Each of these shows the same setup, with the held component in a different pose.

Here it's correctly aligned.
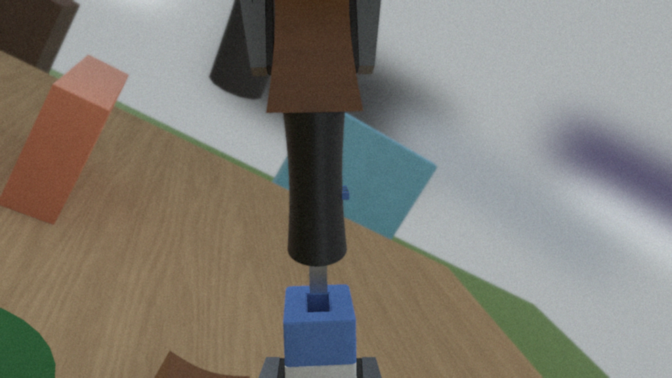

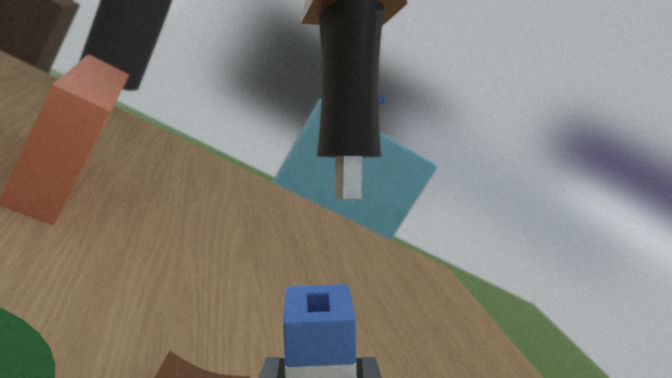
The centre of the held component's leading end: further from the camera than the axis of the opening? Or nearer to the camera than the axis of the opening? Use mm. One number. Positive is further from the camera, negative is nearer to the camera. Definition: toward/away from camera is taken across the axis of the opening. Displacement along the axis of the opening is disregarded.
-0.2
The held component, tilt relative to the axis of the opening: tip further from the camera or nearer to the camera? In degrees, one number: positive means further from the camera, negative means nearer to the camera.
-10
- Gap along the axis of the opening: 26.6 mm

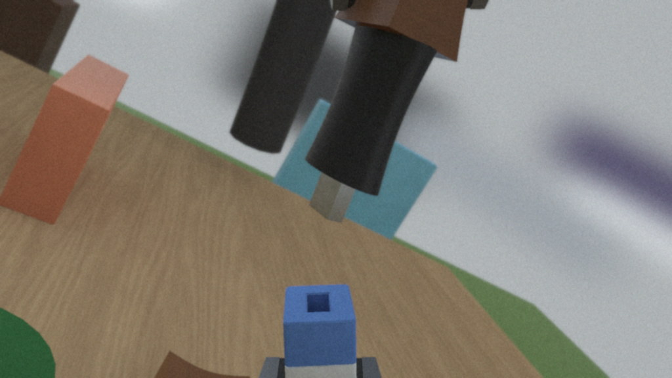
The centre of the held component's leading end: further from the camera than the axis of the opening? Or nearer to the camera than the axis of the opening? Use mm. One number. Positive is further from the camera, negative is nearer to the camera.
-0.5
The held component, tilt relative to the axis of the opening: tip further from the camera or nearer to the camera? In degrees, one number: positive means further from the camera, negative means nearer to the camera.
-1
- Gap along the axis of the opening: 22.9 mm

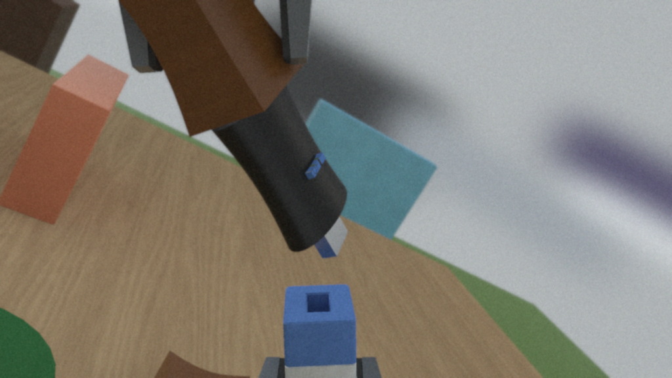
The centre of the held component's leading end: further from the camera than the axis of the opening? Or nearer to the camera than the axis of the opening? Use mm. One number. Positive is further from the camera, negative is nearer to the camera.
6.0
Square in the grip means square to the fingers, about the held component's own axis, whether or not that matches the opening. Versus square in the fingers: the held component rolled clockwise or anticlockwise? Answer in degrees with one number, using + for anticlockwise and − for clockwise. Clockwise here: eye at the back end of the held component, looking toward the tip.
-24
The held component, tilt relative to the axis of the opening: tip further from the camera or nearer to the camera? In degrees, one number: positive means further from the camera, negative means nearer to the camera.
16
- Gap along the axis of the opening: 12.8 mm

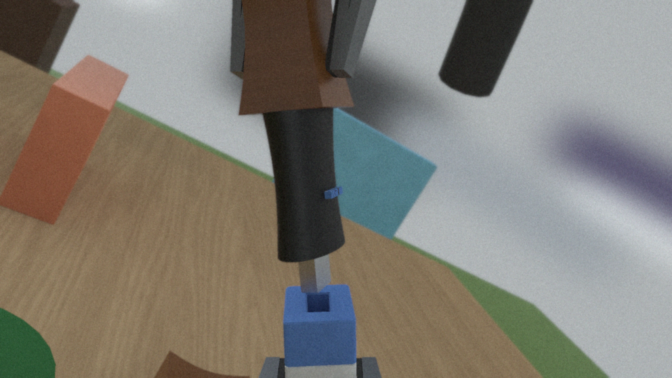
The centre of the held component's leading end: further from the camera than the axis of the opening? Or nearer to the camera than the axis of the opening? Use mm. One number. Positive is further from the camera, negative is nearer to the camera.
0.3
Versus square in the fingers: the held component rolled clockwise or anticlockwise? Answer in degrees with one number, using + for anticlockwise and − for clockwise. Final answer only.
6
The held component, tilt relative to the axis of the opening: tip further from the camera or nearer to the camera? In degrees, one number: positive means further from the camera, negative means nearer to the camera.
-5
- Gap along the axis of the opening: 3.8 mm

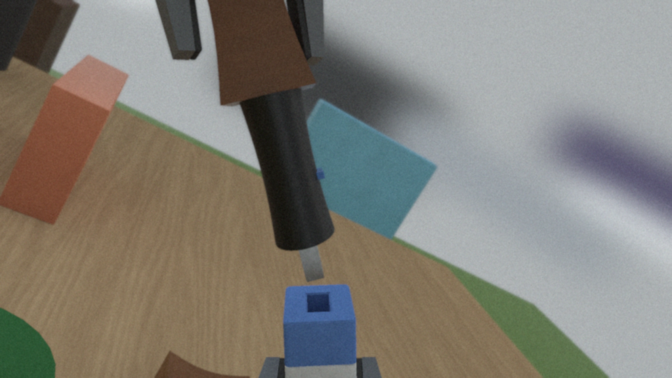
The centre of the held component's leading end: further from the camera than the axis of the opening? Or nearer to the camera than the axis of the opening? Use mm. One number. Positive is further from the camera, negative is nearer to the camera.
-2.6
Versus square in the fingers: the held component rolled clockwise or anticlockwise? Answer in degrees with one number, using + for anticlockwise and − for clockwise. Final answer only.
-27
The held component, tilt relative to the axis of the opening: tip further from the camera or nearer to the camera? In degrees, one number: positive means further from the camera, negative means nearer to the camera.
-4
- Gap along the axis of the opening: 8.4 mm

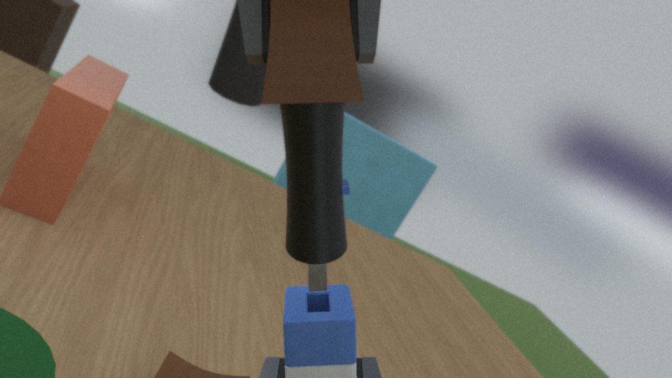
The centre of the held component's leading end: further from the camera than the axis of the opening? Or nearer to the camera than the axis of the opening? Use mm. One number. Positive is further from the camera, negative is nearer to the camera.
-4.3
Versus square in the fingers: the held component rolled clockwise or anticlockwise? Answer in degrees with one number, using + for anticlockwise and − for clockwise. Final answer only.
0
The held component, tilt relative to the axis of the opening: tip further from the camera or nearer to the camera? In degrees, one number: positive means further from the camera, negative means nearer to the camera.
1
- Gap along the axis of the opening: 6.7 mm

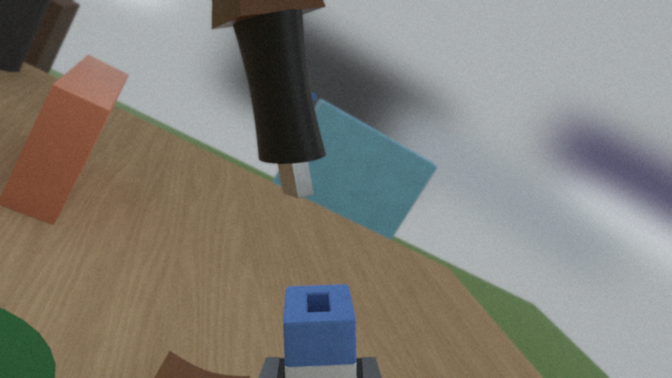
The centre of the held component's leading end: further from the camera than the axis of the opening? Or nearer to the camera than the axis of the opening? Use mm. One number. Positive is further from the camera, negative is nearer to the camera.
9.4
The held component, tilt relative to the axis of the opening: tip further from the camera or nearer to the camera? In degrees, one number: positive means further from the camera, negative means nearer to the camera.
1
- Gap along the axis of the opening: 25.8 mm
